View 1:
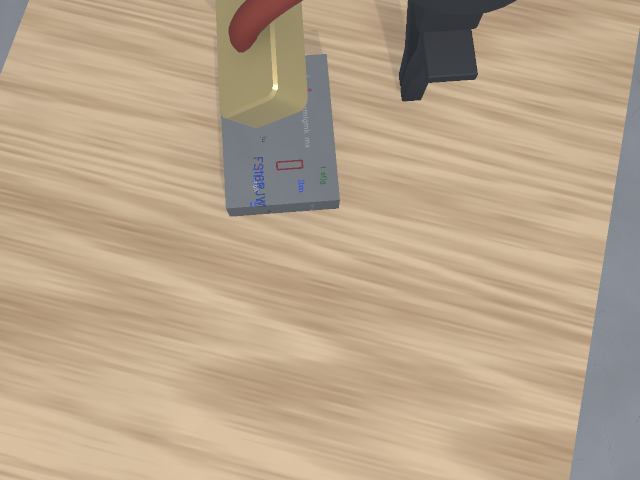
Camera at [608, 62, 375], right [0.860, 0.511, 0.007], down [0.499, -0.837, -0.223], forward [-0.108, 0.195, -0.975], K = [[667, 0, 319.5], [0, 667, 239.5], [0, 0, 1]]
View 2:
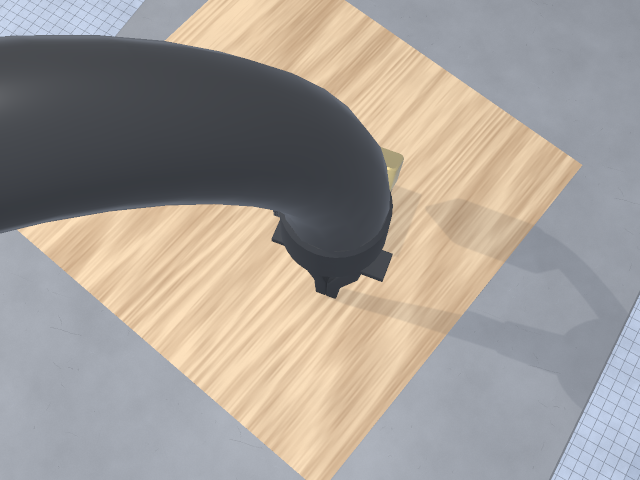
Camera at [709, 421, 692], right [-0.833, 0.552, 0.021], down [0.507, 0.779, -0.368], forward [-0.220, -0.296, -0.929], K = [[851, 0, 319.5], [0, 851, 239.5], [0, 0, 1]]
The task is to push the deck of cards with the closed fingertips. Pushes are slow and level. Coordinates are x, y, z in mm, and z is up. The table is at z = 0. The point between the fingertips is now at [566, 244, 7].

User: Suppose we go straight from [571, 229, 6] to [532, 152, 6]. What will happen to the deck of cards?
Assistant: It slides, and turns clockwise by about 35° (seen from above).
